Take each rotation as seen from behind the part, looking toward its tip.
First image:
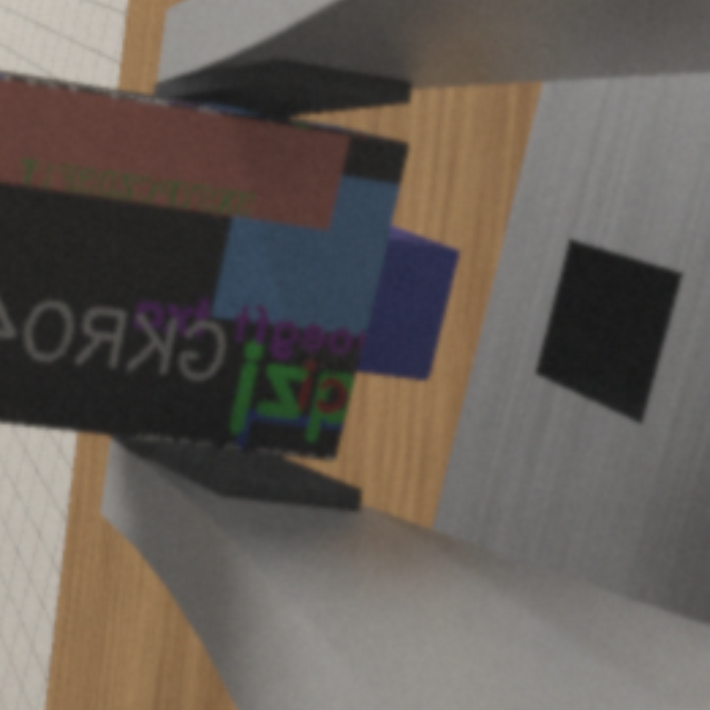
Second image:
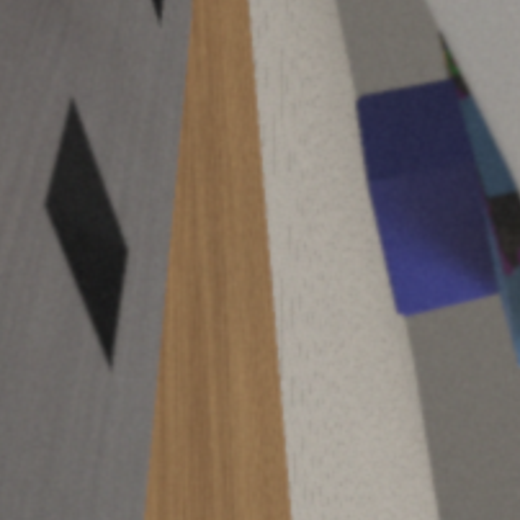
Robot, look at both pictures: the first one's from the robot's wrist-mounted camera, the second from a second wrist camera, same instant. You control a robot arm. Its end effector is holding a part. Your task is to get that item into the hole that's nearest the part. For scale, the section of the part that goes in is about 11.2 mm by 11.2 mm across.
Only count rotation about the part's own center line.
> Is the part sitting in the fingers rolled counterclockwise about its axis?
no
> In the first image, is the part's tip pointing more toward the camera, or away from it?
away
